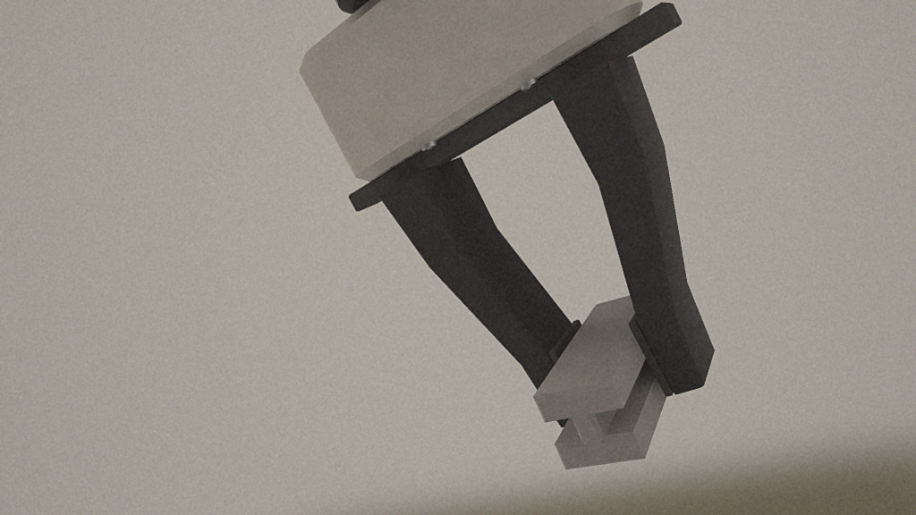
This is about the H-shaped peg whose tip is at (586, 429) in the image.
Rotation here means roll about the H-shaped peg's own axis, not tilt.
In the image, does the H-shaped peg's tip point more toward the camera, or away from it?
toward
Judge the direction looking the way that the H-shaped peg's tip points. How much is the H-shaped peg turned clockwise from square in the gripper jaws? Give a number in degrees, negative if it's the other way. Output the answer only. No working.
-5.7
